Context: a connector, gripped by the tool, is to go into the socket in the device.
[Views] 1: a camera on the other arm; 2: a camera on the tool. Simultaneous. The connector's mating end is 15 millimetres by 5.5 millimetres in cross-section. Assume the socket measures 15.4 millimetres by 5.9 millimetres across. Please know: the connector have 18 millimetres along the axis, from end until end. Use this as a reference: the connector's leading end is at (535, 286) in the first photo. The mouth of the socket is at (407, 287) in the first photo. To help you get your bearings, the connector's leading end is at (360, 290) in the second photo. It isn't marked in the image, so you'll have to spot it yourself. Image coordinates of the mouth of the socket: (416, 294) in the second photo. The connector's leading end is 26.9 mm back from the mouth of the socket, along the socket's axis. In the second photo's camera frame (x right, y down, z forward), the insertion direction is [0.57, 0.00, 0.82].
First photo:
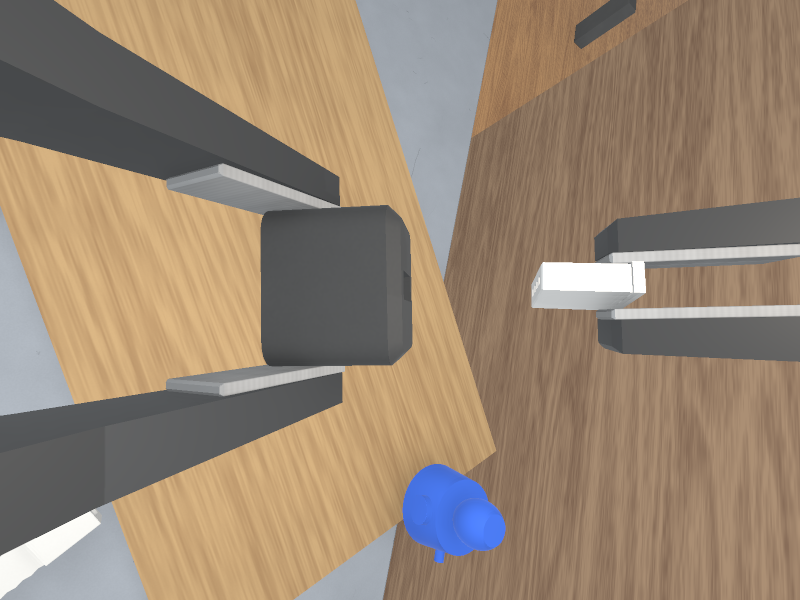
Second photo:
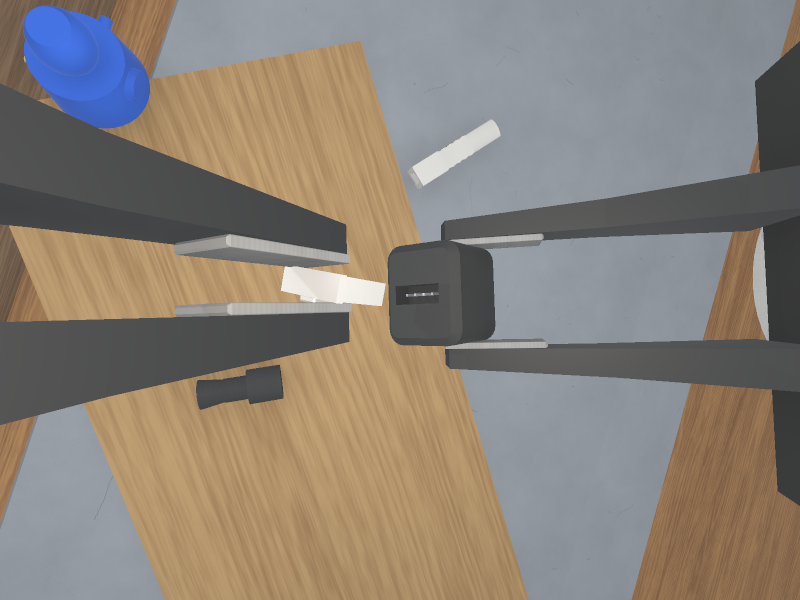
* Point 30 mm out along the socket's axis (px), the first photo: (550, 283)
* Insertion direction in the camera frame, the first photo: [-0.99, 0.02, 0.12]
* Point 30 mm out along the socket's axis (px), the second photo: (350, 292)
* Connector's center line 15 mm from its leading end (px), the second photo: (318, 284)
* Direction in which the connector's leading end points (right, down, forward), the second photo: [0.53, 0.07, 0.85]
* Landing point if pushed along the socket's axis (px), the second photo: (417, 292)
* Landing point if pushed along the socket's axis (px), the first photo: (407, 290)
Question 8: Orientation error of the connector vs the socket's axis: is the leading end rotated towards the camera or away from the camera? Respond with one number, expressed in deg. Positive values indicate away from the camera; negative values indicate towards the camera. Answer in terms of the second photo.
3
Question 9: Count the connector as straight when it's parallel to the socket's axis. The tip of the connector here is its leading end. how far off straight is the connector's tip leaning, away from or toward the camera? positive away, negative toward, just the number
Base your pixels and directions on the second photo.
+3°
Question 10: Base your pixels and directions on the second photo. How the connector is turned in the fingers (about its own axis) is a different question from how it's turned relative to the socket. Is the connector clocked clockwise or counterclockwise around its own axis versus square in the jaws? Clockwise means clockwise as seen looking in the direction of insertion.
Clockwise
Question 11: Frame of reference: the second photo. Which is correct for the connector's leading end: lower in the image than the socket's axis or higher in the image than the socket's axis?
Higher
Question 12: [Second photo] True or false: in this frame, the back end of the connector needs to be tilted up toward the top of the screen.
False
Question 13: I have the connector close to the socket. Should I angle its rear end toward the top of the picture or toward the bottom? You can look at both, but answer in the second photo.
Bottom
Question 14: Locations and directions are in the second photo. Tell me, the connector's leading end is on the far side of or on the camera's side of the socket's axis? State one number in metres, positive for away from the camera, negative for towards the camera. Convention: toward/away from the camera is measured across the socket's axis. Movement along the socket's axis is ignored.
-0.0004
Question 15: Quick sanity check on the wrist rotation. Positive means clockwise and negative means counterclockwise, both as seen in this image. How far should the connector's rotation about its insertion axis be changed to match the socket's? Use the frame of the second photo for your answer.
-12°
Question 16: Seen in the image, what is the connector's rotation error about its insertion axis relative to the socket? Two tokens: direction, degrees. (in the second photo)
clockwise 12
